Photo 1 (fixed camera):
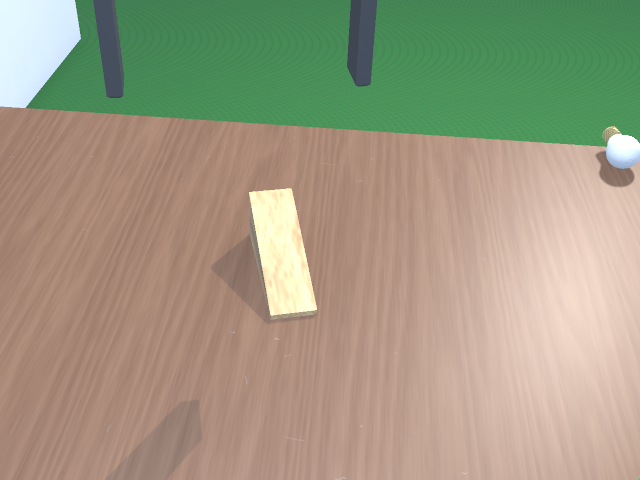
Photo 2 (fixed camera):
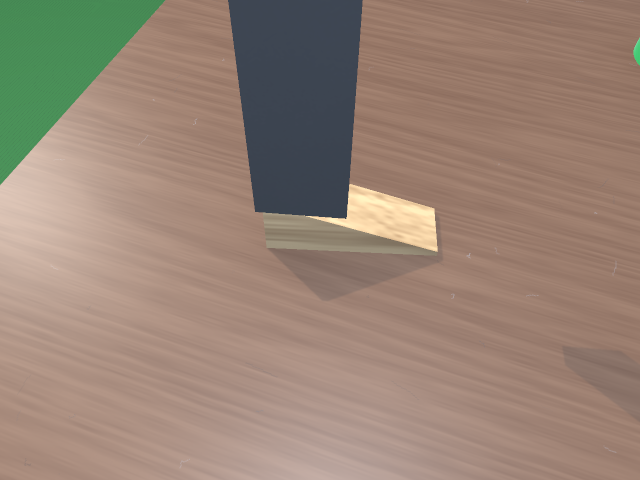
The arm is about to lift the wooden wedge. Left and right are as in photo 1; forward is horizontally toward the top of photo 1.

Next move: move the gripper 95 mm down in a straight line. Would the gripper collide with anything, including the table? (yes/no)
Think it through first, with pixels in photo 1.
Path of the gripper's tip: [240, 83] to [244, 240]
Height above the table: 109 mm to 14 mm
Nothing is in the way.
Answer: no
